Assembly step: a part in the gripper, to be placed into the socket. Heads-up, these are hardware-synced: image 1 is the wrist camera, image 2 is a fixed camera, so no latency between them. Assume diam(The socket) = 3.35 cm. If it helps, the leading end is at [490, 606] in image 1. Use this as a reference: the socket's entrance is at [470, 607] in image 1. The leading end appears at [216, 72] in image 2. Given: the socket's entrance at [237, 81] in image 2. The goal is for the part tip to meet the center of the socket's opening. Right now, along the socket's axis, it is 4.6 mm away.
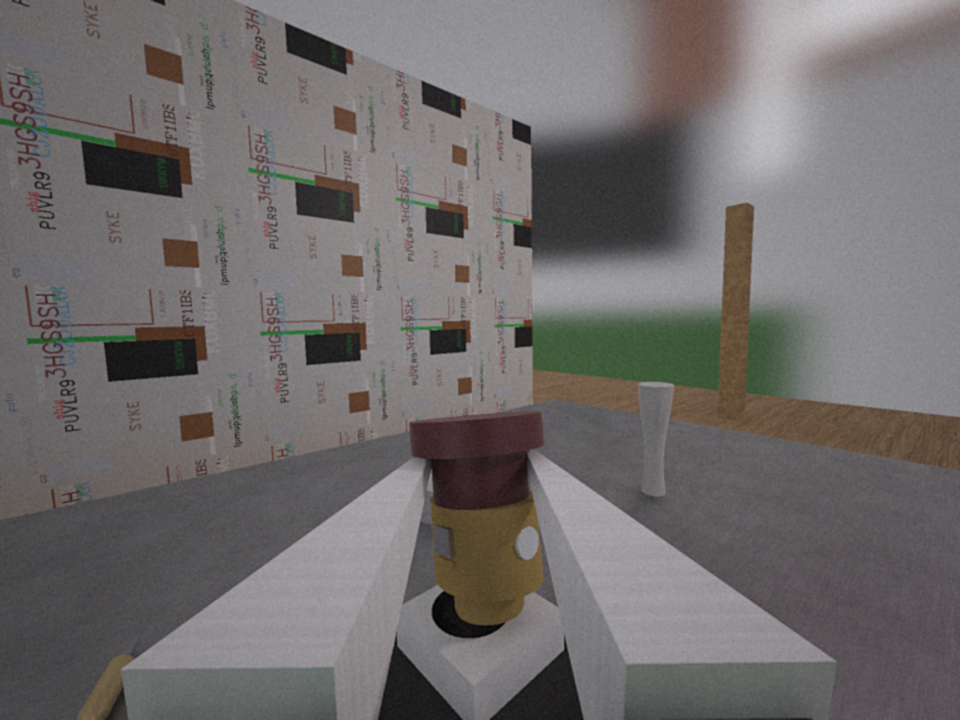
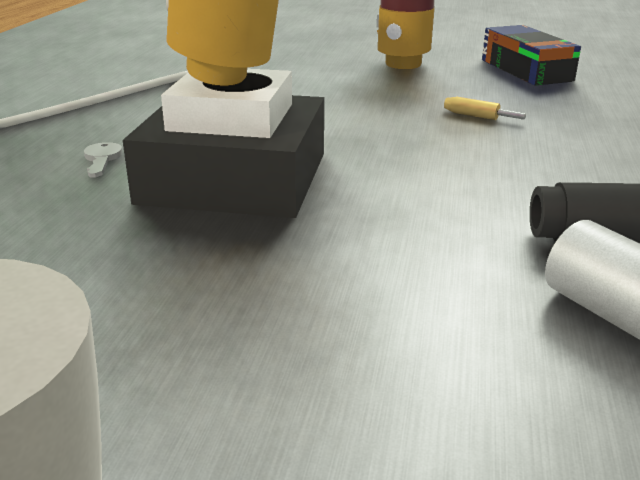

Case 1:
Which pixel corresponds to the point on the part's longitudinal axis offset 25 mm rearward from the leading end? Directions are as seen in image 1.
[485, 545]
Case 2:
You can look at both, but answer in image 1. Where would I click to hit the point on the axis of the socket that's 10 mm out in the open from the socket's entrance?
[470, 586]
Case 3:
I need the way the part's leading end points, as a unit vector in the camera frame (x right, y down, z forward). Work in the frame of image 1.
[0.08, 0.99, -0.10]
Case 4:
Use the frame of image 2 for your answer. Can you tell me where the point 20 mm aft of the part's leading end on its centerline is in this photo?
[220, 33]
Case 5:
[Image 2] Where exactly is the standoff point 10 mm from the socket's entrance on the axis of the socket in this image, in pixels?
[236, 61]
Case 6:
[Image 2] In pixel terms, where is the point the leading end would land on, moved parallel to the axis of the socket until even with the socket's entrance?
[217, 81]
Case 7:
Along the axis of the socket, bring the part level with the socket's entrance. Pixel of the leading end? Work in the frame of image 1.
[490, 616]
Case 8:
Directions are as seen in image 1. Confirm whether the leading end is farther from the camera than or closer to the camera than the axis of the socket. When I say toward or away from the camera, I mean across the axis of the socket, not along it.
Closer
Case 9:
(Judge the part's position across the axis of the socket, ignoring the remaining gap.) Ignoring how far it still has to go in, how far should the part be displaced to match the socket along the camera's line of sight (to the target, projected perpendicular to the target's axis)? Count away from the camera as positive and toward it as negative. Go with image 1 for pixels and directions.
+5.8 mm
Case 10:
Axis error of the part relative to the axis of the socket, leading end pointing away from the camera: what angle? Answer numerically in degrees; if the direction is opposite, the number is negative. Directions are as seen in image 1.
-12
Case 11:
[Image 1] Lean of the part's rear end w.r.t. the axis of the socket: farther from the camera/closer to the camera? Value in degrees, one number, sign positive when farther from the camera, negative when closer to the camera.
12
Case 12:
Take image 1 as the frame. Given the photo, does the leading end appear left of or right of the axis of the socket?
Right
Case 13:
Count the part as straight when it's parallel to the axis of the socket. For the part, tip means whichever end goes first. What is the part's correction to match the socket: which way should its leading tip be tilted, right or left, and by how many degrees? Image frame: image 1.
Left, 3 degrees
